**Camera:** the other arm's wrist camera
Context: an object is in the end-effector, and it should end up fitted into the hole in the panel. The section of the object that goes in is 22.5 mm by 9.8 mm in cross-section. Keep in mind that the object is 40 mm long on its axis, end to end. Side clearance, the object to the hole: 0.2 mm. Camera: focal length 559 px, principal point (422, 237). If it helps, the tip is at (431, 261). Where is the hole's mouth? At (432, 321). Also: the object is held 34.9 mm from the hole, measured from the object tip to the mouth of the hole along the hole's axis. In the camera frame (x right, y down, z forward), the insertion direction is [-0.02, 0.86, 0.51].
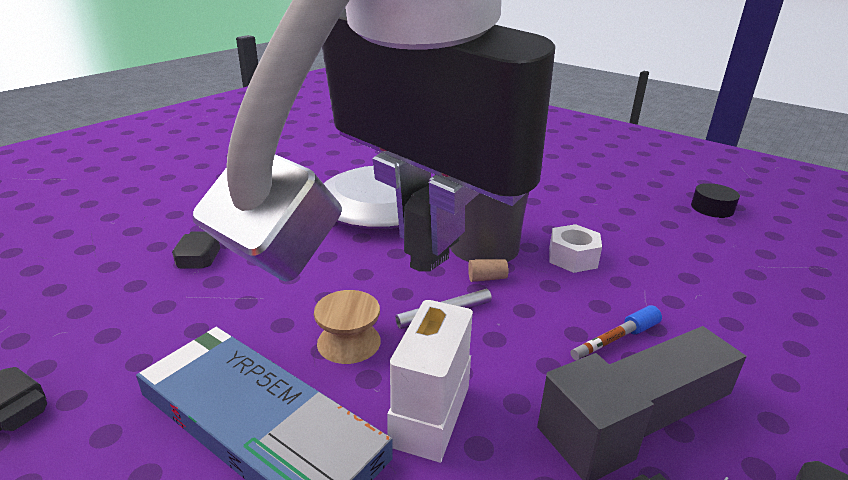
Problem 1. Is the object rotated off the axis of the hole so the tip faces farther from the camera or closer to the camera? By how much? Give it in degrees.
0 degrees

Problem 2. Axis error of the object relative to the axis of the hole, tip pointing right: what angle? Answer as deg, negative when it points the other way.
0

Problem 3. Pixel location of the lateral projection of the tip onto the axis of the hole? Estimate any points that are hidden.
(434, 266)

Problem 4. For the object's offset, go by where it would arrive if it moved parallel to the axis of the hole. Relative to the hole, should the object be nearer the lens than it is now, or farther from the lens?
Nearer

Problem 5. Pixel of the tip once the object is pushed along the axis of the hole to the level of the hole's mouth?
(430, 316)

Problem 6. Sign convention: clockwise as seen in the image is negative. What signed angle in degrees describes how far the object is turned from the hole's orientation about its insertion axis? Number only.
-20

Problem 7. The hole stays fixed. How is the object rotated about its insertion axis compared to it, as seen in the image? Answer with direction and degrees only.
clockwise 20 degrees

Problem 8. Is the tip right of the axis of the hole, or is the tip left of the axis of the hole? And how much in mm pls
Left, 1.3 mm
